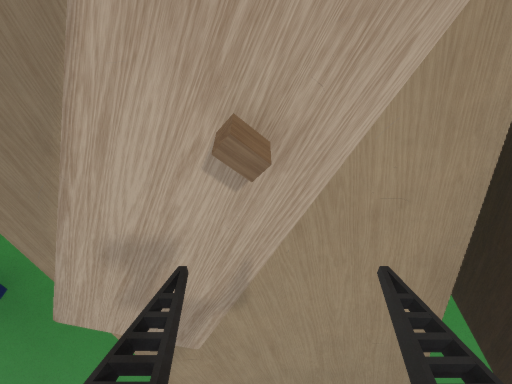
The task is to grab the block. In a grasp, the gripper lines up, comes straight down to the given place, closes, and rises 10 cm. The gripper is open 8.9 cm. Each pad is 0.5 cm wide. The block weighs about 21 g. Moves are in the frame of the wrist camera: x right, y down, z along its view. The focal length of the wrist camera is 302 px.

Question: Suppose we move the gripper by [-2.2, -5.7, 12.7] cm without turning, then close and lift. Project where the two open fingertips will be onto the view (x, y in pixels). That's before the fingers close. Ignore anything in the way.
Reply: [195, 169] and [295, 168]

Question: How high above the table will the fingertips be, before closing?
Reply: 1.4 cm

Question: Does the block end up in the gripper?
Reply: No.

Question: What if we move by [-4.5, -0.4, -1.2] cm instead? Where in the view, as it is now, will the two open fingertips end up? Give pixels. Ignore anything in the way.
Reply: [78, 267] and [285, 267]

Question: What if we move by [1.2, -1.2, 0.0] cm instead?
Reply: [213, 244] and [404, 244]

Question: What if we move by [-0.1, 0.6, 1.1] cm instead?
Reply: [191, 275] and [367, 275]

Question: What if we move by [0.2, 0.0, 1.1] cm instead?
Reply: [195, 264] and [372, 264]

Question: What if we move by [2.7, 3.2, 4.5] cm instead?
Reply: [247, 302] and [392, 302]

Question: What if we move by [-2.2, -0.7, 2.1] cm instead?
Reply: [155, 246] and [321, 245]

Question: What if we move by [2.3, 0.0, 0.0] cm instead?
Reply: [236, 269] and [427, 269]

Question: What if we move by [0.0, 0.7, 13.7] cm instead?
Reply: [221, 238] and [317, 238]
